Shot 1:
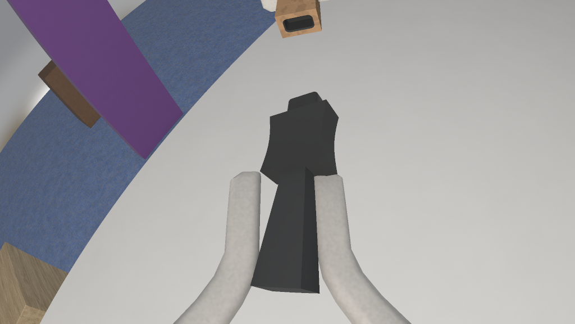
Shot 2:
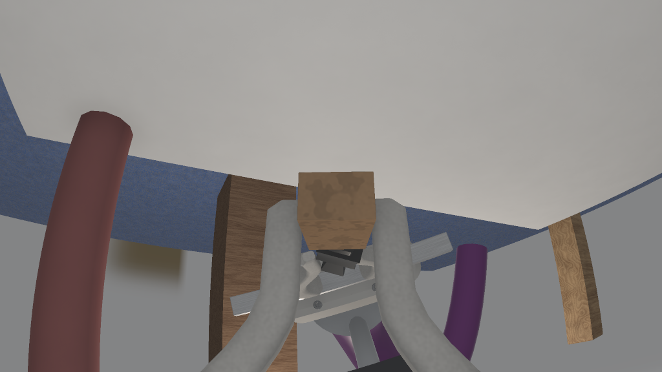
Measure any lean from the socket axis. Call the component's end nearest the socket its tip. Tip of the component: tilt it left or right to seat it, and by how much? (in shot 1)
Left by 4°
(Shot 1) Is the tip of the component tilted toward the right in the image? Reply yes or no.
yes
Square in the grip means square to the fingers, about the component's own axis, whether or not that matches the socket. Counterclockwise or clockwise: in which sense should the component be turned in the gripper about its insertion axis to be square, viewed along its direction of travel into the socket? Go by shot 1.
Clockwise
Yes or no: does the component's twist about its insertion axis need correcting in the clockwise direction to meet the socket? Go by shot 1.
Yes
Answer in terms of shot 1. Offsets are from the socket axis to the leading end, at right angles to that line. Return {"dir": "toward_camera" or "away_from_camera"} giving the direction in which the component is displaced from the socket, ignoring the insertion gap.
{"dir": "away_from_camera"}
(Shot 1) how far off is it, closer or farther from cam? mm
farther, 3 mm
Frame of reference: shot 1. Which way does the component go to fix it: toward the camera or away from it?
Toward the camera, 3 mm.
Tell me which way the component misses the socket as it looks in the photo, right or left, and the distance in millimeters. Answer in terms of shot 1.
Right, 2 millimeters
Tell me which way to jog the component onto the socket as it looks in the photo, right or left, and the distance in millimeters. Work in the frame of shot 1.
Left, 2 millimeters
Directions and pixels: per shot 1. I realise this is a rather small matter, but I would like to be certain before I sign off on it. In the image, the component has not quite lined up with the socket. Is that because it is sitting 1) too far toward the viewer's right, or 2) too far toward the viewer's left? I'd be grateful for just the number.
1
